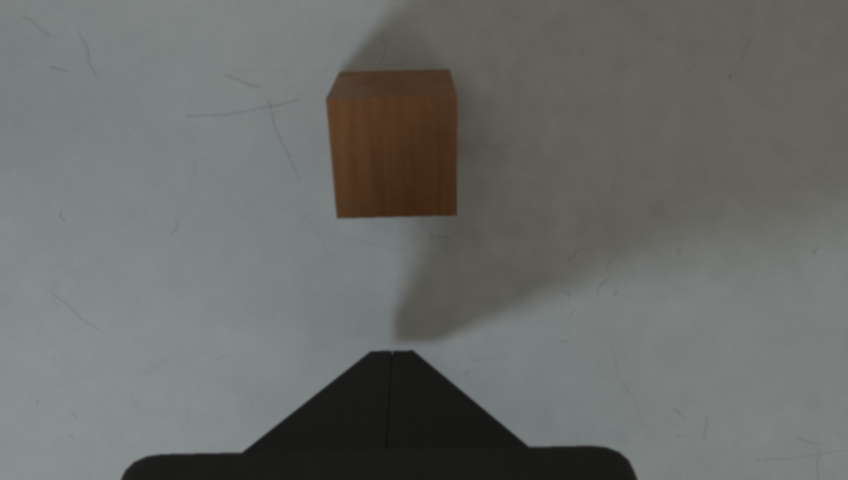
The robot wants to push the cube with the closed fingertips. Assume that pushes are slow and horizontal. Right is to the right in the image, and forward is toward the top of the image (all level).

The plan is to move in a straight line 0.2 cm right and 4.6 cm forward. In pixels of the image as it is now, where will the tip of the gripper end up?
(396, 165)

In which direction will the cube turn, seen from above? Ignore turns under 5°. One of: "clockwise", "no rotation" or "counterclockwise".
no rotation
